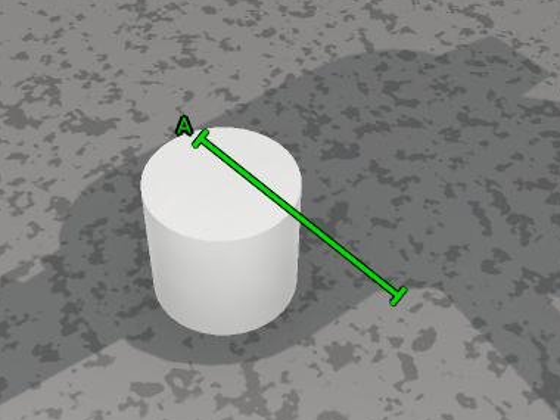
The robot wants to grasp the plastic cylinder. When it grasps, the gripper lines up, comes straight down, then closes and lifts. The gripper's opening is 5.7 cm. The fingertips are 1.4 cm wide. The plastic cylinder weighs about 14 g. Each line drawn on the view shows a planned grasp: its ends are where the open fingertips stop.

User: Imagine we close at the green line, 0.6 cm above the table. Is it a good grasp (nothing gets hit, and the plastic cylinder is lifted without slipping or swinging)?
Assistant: No.
